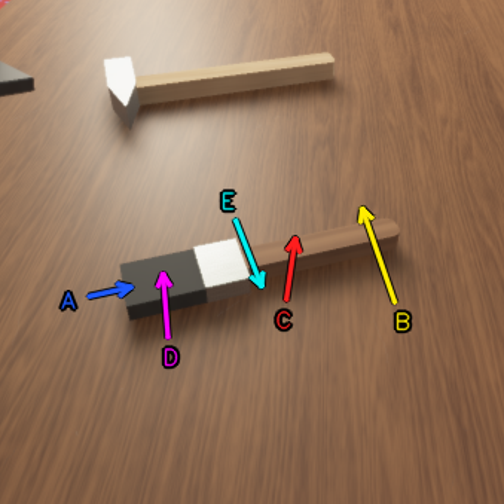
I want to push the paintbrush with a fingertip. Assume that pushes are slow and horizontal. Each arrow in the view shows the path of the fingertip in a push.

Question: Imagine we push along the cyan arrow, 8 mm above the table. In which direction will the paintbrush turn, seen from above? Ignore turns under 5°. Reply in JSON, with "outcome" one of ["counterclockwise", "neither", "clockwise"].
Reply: {"outcome": "clockwise"}
